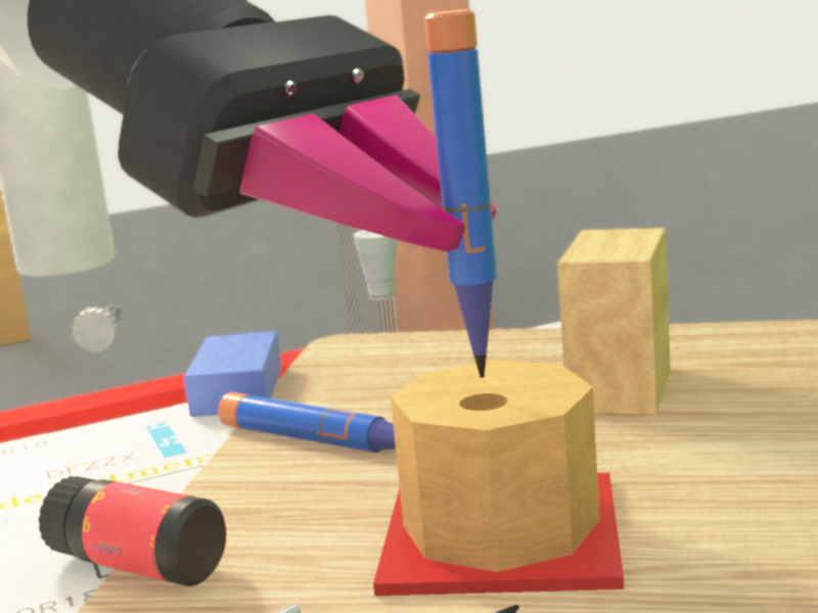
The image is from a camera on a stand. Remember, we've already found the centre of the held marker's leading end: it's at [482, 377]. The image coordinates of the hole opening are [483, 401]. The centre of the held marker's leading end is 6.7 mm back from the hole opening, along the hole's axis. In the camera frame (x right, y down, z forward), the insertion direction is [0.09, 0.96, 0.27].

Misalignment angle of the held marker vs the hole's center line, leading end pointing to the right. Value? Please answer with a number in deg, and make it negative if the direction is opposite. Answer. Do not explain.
+1
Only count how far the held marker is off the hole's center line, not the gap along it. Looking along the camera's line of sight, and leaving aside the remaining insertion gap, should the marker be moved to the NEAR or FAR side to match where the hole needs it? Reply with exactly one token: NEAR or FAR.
NEAR
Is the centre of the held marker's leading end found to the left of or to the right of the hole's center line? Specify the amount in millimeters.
Right, 0.2 mm
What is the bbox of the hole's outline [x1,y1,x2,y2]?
[459, 393, 507, 410]
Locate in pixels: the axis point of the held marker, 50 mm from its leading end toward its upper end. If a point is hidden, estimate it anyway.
[468, 223]
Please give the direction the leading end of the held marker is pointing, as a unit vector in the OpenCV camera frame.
[0.10, 0.96, 0.26]
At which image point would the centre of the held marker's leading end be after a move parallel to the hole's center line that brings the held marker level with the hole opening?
[483, 397]
